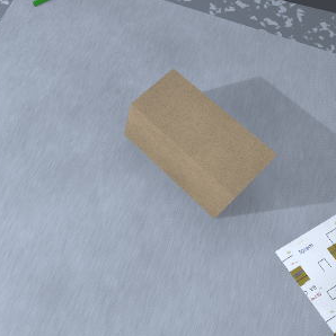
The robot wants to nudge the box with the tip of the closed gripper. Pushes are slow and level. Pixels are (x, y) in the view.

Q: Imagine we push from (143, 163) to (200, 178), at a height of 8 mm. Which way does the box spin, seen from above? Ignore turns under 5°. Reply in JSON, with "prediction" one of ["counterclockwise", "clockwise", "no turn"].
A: {"prediction": "counterclockwise"}

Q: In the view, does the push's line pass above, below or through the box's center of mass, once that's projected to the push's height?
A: Below it

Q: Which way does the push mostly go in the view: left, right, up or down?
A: right
